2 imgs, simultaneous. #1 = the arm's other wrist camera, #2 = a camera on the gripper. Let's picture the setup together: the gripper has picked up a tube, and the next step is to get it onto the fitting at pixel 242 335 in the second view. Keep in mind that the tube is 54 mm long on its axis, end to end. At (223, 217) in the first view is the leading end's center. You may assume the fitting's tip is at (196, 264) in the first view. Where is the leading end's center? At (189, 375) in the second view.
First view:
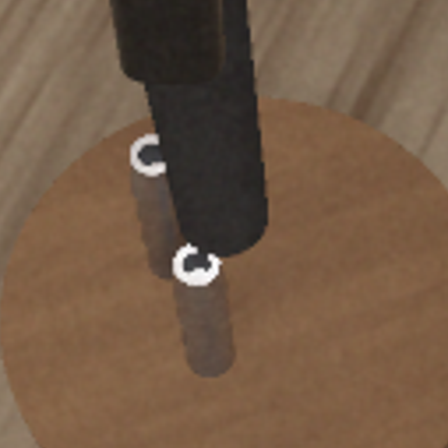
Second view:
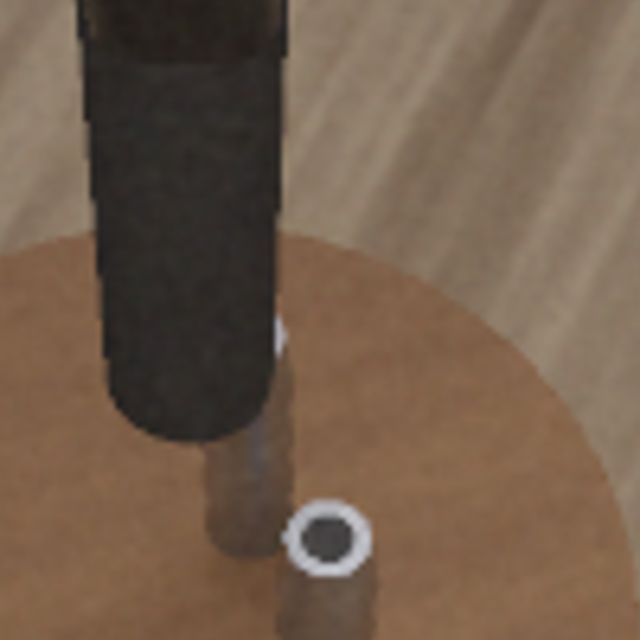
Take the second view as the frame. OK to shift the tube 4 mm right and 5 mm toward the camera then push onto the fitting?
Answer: No. That move goes the wrong way. Tilt the tube's tail end 2° left, pivoting on its leading end. Shift the tube 4 mm right and 5 mm away from the camera. Then slide it straight on.
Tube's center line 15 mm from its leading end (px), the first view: (212, 152)
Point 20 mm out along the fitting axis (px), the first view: (183, 177)
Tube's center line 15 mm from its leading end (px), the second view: (186, 239)
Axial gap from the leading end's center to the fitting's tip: 3 mm
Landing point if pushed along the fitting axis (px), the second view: (191, 396)
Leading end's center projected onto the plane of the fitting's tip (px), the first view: (224, 228)
